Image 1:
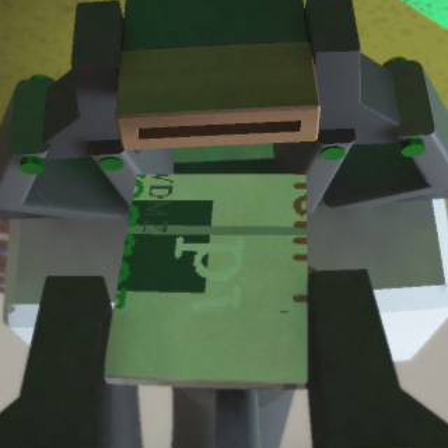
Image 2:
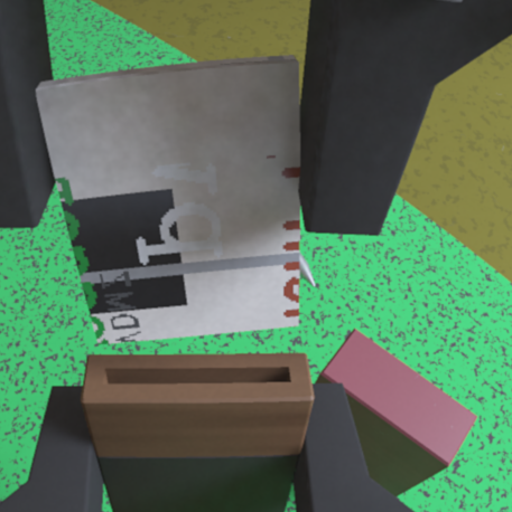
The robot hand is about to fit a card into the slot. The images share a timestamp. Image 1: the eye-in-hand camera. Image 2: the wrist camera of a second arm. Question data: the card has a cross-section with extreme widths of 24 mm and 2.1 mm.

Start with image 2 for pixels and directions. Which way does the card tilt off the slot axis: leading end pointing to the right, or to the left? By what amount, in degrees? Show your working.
Leading end at [197, 330]
30 mm back along its center line: [167, 87]
If it were straight, that would be at [197, 97]
The difference has a component of 30.0 px to the left
At about 11.15 px/mm, that's 30.0 / 11.15 = 2.7 mm
Its back end leans asin(2.7 / 30) = 5° that way, so its leading end points to the right
Final answer: 5 degrees right

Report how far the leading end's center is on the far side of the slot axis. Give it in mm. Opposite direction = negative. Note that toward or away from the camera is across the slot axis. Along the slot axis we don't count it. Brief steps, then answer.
Image 2: leading end at [197, 330], slot at [197, 375]
Image 1: leading end at [221, 178], slot at [218, 129]
Let g be the gap along the axis, d the offset away from image 2's camera, and s the offset to the right in image 2
s ≈ 0.1 mm
In image 2 it looks 5.4 mm out along the axis: 0.62 g + 0.78 d = 5.4
In image 1 it looks 6.9 mm out along the axis: 0.77 g - 0.64 d - 0.01 s = 6.9
Solving: g = 8.9 mm, d = -0.1 mm
Final answer: -0.1

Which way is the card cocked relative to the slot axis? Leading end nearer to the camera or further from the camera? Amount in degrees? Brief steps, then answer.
Leading end at [197, 330]
30 mm back along its center line: [167, 87]
If it were straight, that would be at [197, 97]
The difference has a component of 11.9 px further from the camera
At about 4.44 px/mm, that's 11.9 / 4.44 = 2.7 mm
Its back end leans asin(2.7 / 30) = 5° that way, so its leading end points nearer to the camera
Final answer: 5 degrees nearer

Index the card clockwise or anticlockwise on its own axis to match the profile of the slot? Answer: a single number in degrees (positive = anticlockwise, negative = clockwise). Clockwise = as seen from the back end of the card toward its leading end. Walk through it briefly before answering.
Across its leading end, its midline runs from [99, 339] to [297, 321]
Matched to the slot, that would run from [99, 337] to [297, 323]
So it's rolled about 2° anticlockwise
Final answer: -2

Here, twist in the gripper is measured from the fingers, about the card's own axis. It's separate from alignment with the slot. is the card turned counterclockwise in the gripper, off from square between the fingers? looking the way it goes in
yes

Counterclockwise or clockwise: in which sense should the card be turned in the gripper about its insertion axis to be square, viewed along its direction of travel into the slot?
Clockwise

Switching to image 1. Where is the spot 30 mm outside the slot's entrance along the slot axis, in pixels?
[225, 313]

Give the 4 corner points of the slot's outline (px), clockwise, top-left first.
[135, 128], [301, 120], [300, 131], [138, 139]

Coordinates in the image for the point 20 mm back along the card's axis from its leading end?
[211, 298]

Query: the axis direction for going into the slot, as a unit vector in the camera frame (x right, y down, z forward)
[-0.03, -0.81, 0.58]

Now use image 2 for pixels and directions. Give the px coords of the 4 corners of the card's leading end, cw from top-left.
[100, 334], [295, 315], [298, 327], [98, 345]

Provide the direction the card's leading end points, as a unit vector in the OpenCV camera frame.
[0.07, 0.77, 0.64]

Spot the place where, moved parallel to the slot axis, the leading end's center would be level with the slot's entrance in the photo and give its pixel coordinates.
[198, 376]

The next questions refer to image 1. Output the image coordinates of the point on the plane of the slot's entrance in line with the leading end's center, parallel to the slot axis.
[219, 130]

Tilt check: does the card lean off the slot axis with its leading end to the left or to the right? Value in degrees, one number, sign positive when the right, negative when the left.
+5

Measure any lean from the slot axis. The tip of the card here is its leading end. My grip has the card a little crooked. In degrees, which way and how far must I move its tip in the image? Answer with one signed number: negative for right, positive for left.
5°
